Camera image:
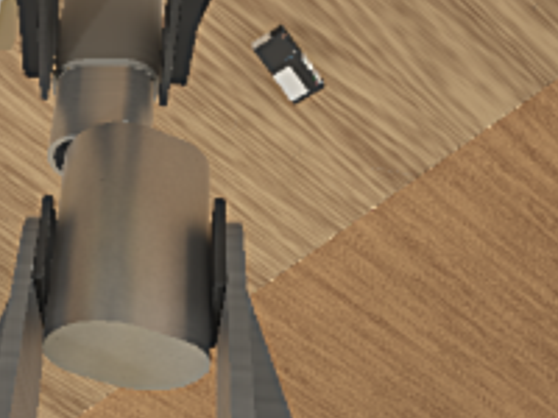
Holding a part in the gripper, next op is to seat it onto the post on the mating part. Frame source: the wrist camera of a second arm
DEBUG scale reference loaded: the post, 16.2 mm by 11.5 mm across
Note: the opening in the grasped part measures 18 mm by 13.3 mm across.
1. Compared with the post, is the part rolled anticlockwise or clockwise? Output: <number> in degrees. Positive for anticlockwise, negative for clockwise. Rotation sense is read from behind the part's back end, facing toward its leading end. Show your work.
Across its leading end, its midline runs from (71, 140) to (199, 187)
Matched to the post, that would run from (64, 163) to (210, 165)
So it's rolled about 29° clockwise
So: -29
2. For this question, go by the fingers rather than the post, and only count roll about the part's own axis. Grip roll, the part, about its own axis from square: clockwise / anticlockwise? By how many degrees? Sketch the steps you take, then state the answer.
Across its leading end, its midline runs from (71, 140) to (199, 187)
Square in the fingers, that would run from (64, 163) to (210, 165)
So it's rolled about 29° clockwise
So: clockwise, 29°
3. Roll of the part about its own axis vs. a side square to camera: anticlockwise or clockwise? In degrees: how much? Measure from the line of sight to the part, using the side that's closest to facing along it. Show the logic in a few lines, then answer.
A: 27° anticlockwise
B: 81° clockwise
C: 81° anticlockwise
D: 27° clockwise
Across its leading end, its midline runs from (71, 140) to (199, 187)
Square to the camera, that would run from (64, 161) to (210, 167)
So it's rolled about 27° clockwise
So: D
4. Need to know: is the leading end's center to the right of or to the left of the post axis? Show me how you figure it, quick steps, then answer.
Leading end at (136, 164), post at (98, 159)
Gap along the axis ≈ 0.3 mm
Pushed straight on, it lands at (136, 163)
Its miss has a component of 38.0 px to the right
Scale that way ≈ 6.41 px/mm
Offset = 38.0 / 6.41 = 5.9 mm
So: right
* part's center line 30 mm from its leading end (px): (126, 335)
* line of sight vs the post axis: 51°
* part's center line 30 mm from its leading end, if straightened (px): (126, 335)
